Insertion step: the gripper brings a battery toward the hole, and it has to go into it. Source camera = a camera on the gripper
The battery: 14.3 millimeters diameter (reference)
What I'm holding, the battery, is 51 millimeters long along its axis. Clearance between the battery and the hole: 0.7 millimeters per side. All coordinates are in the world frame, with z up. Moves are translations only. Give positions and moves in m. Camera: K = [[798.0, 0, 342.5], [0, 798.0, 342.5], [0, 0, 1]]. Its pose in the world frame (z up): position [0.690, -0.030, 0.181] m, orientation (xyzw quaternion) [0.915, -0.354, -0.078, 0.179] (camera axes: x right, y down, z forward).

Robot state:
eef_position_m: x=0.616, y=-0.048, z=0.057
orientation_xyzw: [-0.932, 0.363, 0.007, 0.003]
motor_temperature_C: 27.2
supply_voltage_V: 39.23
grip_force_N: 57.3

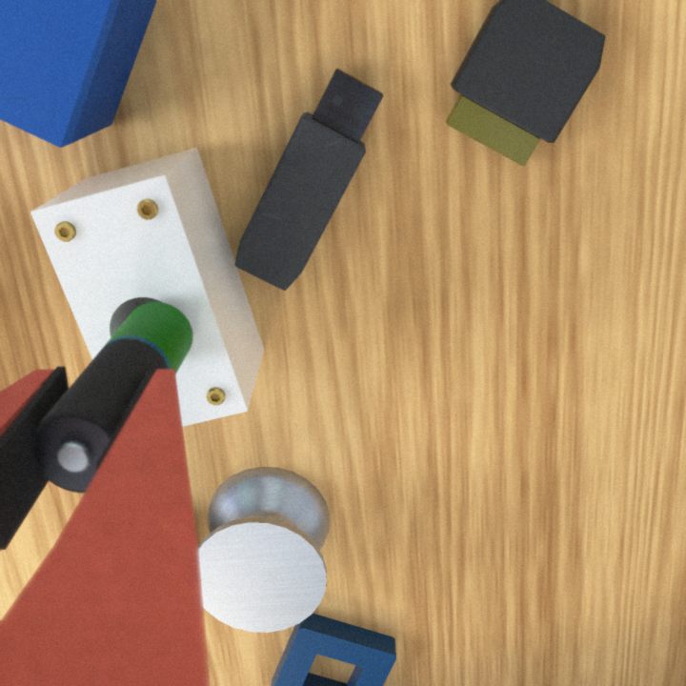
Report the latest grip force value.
57.3 N
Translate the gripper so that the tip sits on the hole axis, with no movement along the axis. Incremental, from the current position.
x=-0.003, y=0.002, z=0.000
